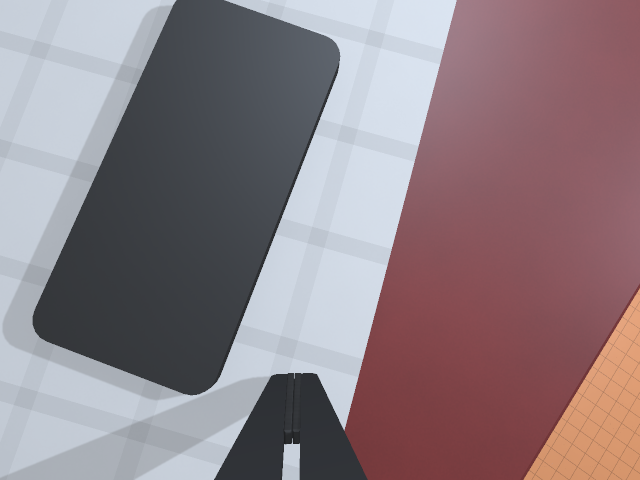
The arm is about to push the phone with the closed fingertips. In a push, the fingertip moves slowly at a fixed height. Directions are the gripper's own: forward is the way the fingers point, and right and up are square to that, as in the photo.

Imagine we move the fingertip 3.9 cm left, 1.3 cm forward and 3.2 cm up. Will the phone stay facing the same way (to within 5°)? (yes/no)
no

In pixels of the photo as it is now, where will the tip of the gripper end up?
[184, 282]
